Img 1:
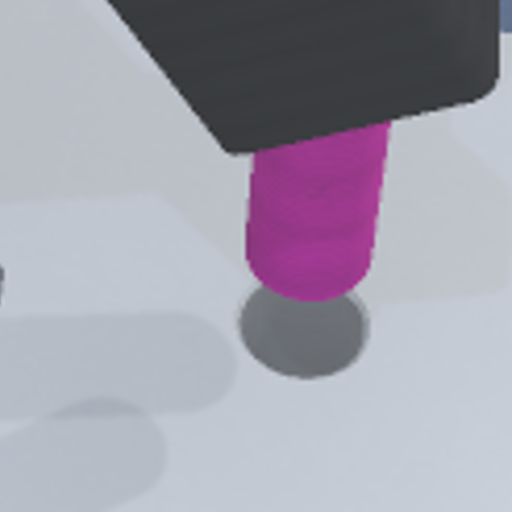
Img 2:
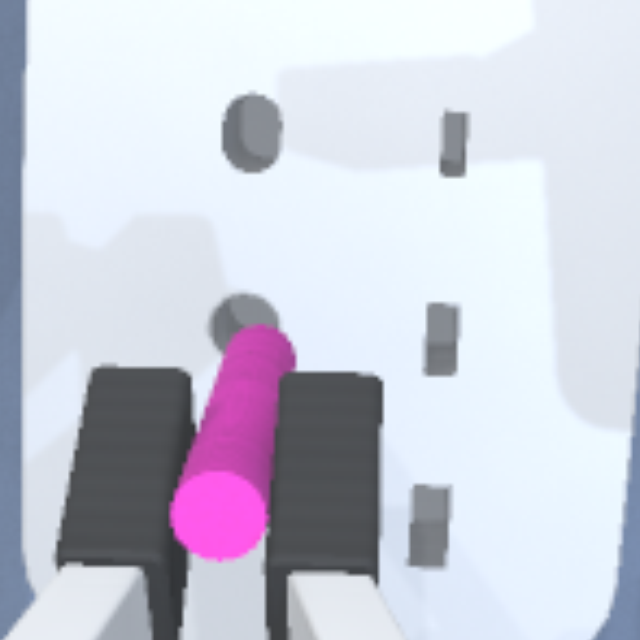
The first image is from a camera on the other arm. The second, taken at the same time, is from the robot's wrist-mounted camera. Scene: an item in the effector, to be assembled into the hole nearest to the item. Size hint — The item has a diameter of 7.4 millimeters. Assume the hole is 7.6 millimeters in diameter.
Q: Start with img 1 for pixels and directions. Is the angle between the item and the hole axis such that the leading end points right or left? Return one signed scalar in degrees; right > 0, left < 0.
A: 2.2
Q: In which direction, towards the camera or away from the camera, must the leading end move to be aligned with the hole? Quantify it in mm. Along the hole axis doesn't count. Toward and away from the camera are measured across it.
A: 3 mm away
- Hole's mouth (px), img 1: [302, 323]
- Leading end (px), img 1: [308, 249]
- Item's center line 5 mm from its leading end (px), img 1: [314, 199]
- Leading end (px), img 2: [260, 359]
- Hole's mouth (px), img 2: [244, 329]
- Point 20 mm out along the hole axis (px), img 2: [222, 369]
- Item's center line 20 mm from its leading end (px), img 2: [245, 415]
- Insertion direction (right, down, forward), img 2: [0.03, -0.28, 0.96]
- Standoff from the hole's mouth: 12 mm
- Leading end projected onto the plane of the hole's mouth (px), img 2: [271, 336]
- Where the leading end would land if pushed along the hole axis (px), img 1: [287, 361]
